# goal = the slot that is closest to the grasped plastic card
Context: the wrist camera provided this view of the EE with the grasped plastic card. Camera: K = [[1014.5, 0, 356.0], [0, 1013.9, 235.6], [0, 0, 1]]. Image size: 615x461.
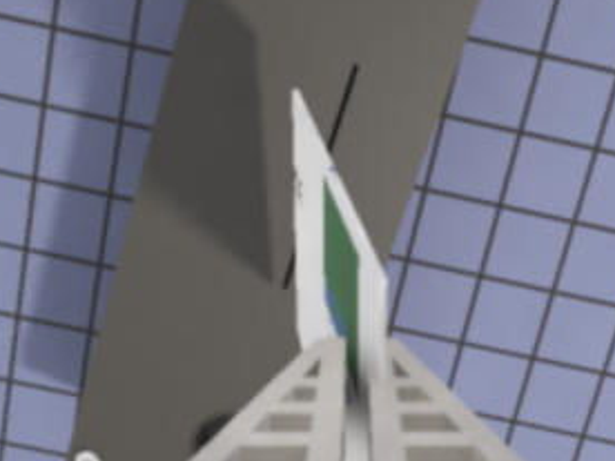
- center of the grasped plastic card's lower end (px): (297, 215)
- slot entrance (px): (319, 180)
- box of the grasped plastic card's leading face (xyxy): [293, 95, 301, 324]
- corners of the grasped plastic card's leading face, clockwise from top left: (293, 96), (297, 95), (301, 323), (297, 324)
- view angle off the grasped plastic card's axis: 23.7°
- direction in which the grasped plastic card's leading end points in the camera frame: [-0.18, -0.40, 0.90]
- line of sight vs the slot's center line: 15.6°
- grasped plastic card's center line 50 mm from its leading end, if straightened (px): (271, 307)
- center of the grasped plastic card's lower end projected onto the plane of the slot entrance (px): (303, 193)
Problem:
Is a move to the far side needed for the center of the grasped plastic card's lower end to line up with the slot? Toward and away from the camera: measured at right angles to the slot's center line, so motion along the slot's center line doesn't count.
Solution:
no
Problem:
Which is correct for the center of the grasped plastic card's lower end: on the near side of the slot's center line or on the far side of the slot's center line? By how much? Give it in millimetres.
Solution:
far side, 3.7 mm
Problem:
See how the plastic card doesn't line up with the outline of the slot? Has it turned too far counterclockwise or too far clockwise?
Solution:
counterclockwise
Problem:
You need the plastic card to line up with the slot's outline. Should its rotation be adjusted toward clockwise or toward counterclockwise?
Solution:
It should be adjusted toward clockwise.
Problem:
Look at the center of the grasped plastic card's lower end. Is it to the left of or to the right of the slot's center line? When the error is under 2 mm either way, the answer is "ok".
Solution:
left
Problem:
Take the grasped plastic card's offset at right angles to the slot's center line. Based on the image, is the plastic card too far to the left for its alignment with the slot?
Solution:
Yes
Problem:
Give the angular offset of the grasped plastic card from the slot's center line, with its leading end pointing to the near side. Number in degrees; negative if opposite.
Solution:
2.4
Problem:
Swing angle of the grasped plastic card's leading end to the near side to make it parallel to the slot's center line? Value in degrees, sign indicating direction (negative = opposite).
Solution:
-2.4
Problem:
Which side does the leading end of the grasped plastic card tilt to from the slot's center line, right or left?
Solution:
left
